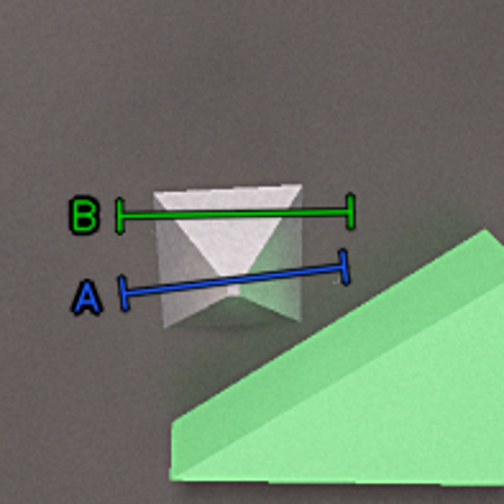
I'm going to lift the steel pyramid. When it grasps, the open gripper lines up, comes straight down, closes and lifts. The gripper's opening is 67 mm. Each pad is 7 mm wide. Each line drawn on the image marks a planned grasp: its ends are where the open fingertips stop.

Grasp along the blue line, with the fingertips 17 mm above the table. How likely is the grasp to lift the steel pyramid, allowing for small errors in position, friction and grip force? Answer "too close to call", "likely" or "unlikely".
unlikely
